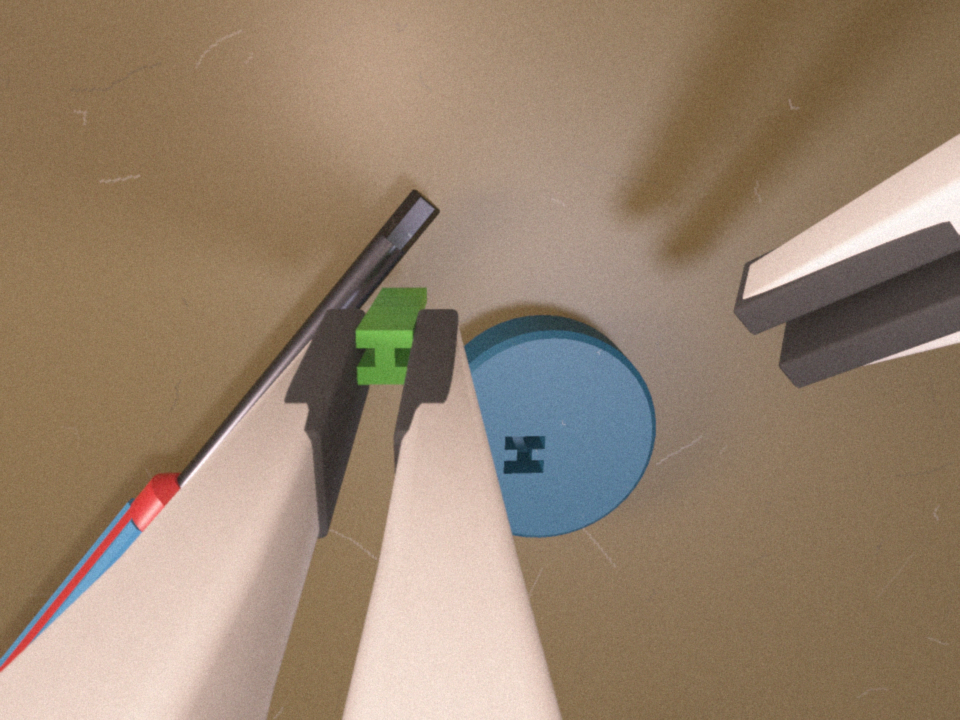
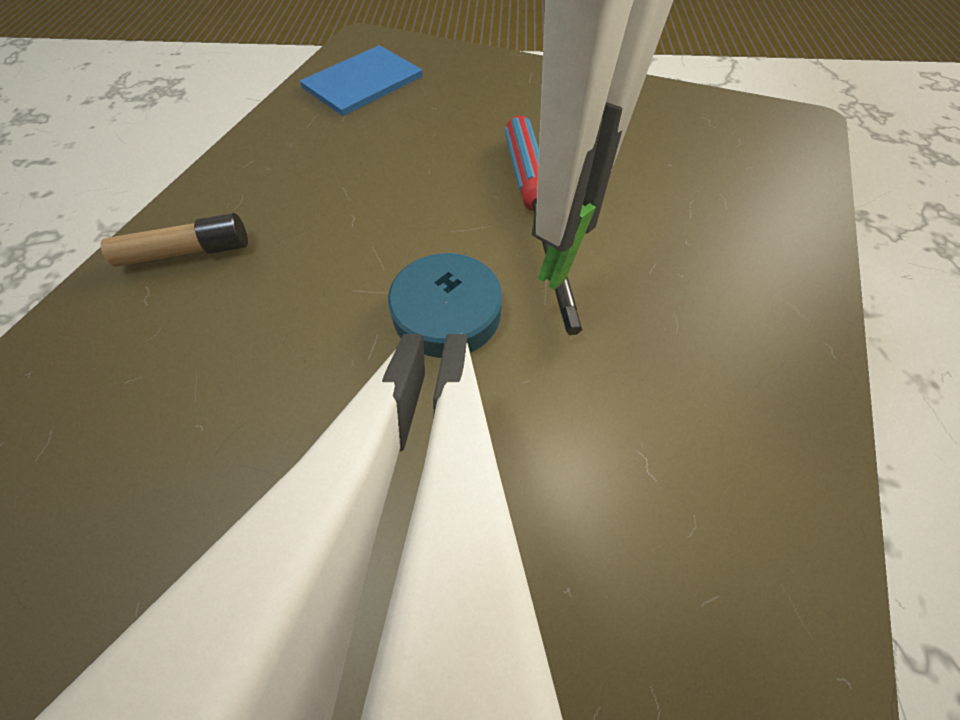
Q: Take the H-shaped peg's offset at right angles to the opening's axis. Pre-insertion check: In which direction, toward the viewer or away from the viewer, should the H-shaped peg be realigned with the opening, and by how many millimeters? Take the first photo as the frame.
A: Away from the viewer, 38 mm

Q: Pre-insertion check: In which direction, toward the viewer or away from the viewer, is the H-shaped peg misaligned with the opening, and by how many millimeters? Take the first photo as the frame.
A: Toward the viewer, 38 mm

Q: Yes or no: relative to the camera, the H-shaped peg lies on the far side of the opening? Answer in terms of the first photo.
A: No

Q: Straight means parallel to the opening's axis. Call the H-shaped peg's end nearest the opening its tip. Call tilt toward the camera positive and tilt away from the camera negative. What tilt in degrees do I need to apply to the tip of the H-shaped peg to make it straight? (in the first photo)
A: +6°

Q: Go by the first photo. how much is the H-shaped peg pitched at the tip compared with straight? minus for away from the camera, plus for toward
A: -6°

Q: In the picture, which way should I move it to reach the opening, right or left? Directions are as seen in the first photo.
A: right

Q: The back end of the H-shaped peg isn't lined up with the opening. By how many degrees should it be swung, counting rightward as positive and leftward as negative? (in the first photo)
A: +6°

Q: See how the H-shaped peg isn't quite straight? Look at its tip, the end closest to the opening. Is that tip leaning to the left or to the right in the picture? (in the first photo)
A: Right

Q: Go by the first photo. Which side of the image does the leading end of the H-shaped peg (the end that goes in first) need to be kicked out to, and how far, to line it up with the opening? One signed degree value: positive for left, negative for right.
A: 6°
